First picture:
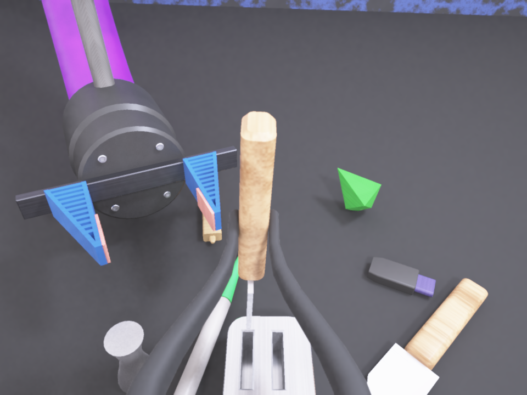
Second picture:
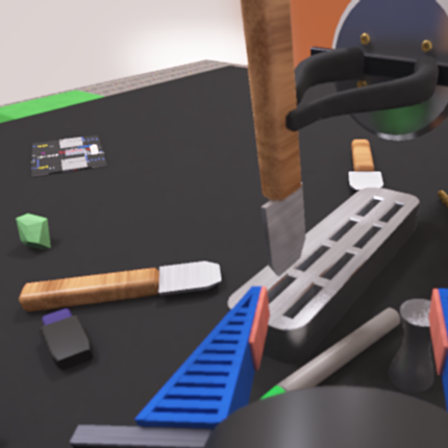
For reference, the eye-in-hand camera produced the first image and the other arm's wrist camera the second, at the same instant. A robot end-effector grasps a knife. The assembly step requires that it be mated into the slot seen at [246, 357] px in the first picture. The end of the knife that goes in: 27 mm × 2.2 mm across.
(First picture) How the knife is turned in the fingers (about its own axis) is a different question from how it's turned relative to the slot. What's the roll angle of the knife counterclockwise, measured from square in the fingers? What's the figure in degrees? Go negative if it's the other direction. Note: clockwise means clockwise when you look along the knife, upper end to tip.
0
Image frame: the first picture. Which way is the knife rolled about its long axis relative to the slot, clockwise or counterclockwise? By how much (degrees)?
0°
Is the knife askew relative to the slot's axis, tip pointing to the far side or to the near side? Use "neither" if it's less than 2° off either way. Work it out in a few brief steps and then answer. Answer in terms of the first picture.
If it were straight, the knife would be seen about 33° from end-on
It's seen about 34° from end-on
Its upper end leans 34 - 33 = 1° to the far side, so its tip points to the near side
Final answer: neither
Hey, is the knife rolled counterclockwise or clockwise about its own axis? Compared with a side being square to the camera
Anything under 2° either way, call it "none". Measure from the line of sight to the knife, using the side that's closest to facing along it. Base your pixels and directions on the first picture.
none
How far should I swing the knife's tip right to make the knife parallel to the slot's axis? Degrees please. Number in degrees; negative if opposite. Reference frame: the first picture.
2
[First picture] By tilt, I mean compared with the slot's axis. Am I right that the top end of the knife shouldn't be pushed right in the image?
Yes
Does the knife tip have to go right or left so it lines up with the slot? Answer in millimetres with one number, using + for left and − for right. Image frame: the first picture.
1.3
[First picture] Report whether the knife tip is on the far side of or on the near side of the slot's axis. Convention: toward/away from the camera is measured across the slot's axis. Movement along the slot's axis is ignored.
Far side
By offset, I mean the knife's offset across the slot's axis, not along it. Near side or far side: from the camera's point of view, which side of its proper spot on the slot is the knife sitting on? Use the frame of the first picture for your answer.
Far side
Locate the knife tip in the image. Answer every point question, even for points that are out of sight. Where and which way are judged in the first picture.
(248, 313)
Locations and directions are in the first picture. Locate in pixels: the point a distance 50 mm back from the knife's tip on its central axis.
(252, 243)
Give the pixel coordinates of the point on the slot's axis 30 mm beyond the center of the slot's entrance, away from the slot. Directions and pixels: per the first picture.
(246, 326)
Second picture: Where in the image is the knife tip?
(289, 267)
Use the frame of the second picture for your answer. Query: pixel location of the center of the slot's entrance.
(303, 299)
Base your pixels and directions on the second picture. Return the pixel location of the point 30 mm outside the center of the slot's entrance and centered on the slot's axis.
(302, 246)
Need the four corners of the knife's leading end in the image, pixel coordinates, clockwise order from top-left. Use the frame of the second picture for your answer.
(277, 276), (298, 257), (300, 258), (279, 276)
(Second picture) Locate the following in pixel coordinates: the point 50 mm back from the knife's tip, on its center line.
(279, 156)
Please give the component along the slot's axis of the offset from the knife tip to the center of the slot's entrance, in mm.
24.5 mm
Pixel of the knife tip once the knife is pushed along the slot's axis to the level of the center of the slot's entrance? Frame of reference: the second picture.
(291, 309)
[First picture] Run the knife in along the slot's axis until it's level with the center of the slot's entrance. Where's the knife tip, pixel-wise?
(249, 339)
